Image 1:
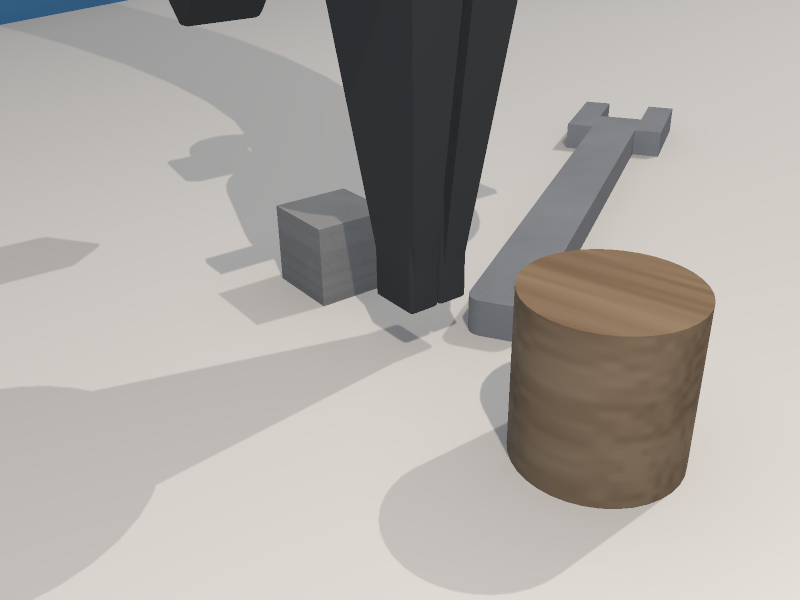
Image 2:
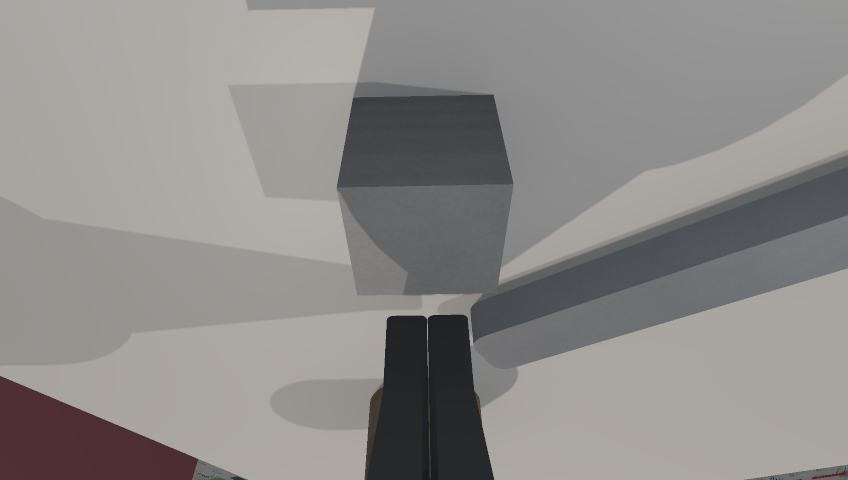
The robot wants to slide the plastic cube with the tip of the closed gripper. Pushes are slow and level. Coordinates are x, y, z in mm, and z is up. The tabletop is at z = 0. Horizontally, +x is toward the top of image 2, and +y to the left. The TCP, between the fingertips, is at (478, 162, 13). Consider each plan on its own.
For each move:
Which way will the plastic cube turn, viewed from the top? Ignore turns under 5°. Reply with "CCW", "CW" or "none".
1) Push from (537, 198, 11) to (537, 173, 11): CW
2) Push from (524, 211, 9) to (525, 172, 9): none
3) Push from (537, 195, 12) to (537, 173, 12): CW
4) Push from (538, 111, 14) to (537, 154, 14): CCW
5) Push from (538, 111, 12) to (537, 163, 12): CCW
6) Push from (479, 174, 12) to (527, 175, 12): CW
